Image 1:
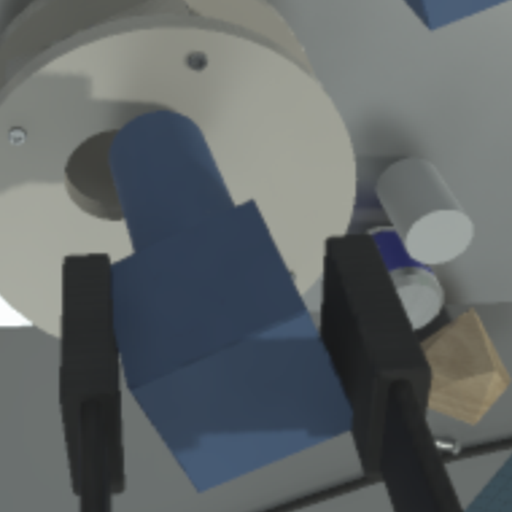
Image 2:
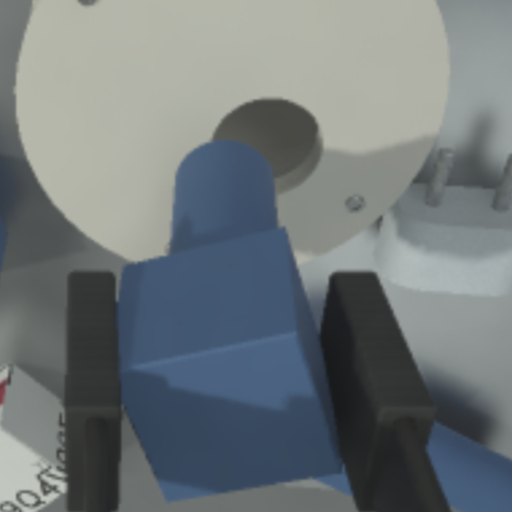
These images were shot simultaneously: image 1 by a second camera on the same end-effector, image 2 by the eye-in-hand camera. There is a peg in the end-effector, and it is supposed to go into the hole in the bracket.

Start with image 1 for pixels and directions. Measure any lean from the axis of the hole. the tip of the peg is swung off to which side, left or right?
left
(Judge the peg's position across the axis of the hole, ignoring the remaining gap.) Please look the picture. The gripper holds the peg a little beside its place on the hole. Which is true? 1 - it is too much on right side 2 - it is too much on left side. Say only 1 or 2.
1
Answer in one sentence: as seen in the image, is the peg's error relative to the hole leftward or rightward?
Its error is rightward.
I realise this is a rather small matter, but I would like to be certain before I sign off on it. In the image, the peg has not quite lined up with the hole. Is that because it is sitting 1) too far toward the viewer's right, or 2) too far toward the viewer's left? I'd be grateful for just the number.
1
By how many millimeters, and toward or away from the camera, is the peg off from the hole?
6.8 mm toward the camera.
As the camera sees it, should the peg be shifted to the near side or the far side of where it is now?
the far side
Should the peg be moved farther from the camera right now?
Yes
